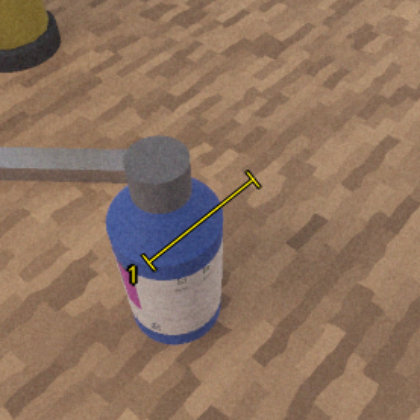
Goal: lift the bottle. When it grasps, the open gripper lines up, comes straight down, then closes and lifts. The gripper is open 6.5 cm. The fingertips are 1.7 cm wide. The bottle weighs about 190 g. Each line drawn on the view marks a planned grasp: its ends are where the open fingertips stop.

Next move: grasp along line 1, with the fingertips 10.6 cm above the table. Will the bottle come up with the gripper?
No
